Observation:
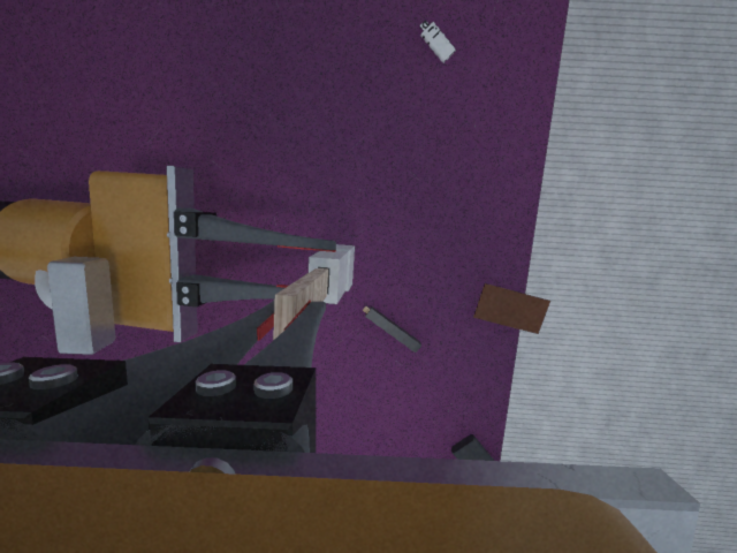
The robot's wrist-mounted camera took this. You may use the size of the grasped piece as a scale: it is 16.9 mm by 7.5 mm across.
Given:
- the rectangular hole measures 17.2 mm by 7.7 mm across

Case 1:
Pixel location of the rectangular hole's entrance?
(323, 280)
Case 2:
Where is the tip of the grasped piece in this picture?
(321, 282)
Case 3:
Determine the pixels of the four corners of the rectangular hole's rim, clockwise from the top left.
(317, 266), (330, 267), (328, 294), (316, 293)
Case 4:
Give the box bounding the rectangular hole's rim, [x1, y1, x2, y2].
[316, 266, 330, 294]
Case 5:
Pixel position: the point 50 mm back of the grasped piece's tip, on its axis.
(305, 298)
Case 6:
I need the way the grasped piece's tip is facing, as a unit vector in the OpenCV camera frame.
[0.03, -0.14, 0.99]
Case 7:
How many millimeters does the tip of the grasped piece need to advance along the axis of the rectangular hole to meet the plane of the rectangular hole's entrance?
Hard to tell from this far: probably 0 to 21 mm. A closer look would help.
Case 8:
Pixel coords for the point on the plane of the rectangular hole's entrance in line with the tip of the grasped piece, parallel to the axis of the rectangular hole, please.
(323, 280)
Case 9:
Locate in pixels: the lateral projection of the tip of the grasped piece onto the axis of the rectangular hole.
(321, 282)
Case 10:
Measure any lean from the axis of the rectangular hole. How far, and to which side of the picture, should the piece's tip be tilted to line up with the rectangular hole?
3.1° to the right
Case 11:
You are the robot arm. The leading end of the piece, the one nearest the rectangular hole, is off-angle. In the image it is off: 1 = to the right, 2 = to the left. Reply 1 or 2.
2
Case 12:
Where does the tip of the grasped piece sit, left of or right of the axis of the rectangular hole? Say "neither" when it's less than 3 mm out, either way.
neither
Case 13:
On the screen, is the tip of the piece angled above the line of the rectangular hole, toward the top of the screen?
No
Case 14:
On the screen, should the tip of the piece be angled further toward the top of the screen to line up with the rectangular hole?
Yes
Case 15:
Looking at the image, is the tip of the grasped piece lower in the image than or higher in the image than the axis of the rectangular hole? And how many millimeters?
0 mm
